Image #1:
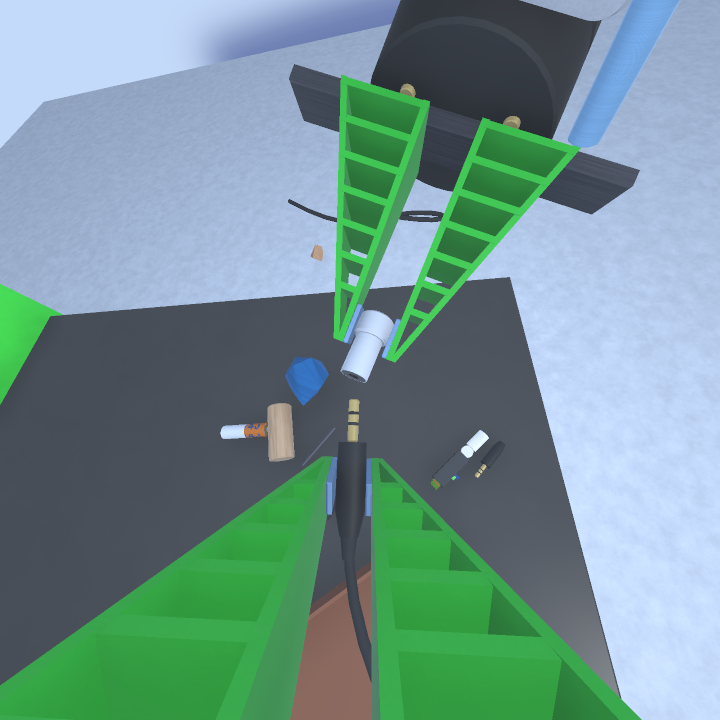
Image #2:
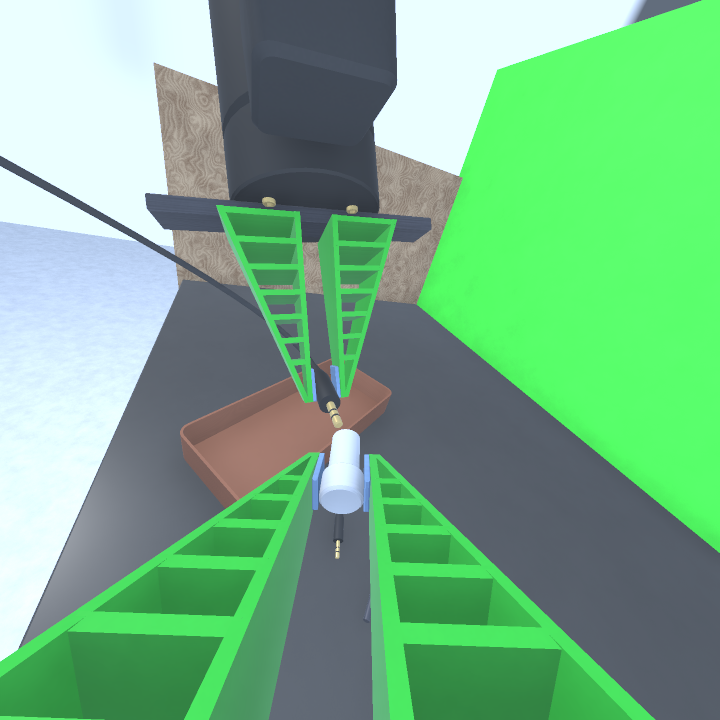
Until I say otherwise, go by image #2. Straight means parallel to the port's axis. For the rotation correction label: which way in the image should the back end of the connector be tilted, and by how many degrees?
Right, 20°
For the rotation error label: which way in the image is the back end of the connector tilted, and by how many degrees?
Left, 20°
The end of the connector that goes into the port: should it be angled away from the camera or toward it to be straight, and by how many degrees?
Away from the camera, 3°
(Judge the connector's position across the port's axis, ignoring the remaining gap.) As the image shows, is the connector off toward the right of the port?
No
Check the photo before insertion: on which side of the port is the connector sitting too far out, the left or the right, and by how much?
The left, 3.3 mm
